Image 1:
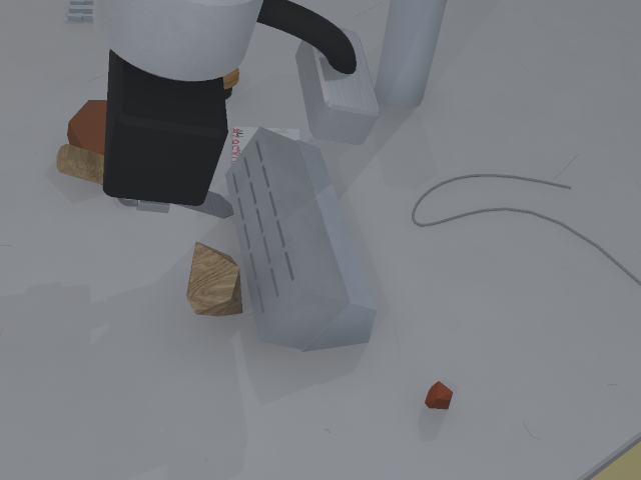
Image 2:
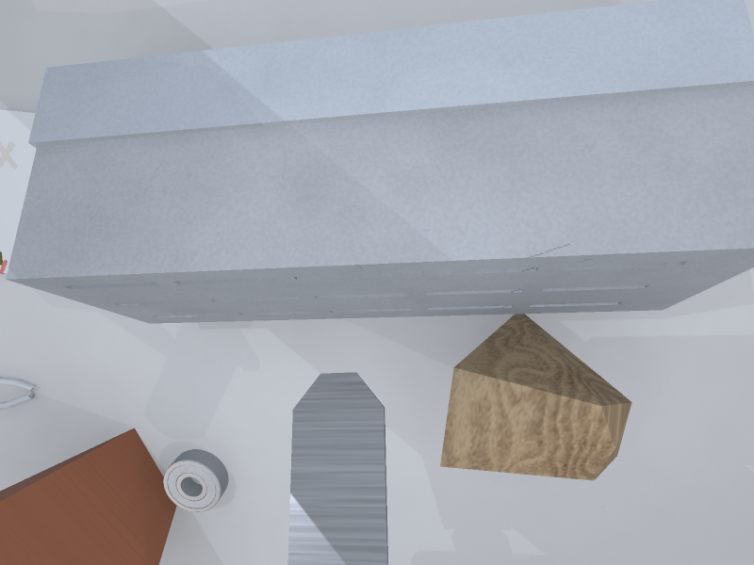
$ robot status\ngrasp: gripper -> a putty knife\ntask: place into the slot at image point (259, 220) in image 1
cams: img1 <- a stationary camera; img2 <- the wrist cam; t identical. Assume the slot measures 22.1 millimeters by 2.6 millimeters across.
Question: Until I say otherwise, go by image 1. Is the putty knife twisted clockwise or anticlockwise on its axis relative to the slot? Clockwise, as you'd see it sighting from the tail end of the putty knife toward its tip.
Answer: Anticlockwise
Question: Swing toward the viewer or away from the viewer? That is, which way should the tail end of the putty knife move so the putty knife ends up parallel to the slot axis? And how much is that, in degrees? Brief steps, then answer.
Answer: If it were straight, the putty knife would be seen about 64° from end-on
It's seen about 63° from end-on
Its tail end leans 64 - 63 = 1° toward the viewer, so its tip points away from the viewer
Answer: 1° away
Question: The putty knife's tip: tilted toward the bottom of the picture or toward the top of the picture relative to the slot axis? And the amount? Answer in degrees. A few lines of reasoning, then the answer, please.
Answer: Tip at (232, 209)
50 mm back along its center line: (160, 187)
If it were straight, that would be at (160, 186)
The difference has a component of 1.0 px toward the bottom of the picture
At about 1.67 px/mm, that's 1.0 / 1.67 = 0.6 mm
Its tail end leans asin(0.6 / 50) = 1° that way, so its tip points toward the top of the picture
Answer: 1° up
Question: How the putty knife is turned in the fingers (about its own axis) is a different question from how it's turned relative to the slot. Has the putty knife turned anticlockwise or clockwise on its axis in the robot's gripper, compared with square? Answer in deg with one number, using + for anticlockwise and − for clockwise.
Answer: 10
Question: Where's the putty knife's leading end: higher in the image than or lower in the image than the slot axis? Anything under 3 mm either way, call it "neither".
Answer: neither
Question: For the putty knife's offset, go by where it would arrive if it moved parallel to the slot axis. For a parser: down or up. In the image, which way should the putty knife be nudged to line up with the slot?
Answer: down
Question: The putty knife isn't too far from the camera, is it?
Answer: Yes, it is.
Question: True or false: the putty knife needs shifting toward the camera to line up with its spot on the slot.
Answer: True
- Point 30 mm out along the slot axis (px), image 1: (219, 207)
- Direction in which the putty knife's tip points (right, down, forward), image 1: [0.78, 0.24, 0.58]
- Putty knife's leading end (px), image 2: (338, 373)
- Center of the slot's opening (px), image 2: (360, 295)
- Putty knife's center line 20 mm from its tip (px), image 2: (338, 464)
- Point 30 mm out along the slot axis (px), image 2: (359, 428)
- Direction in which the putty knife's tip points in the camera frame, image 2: [-0.02, -0.96, 0.28]
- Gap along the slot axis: 17.7 mm
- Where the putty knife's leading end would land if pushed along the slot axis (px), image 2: (340, 299)
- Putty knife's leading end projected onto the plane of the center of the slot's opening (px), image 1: (255, 217)
